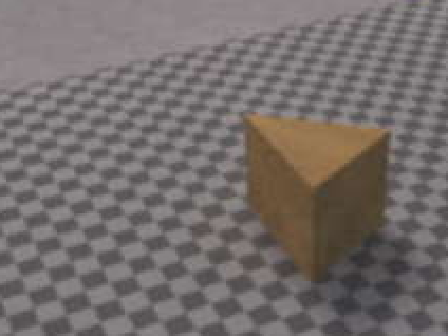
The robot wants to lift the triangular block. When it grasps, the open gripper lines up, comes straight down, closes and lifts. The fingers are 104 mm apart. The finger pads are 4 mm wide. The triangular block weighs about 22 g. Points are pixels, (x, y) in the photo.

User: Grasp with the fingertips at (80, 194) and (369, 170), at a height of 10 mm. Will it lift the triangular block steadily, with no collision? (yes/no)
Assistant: no
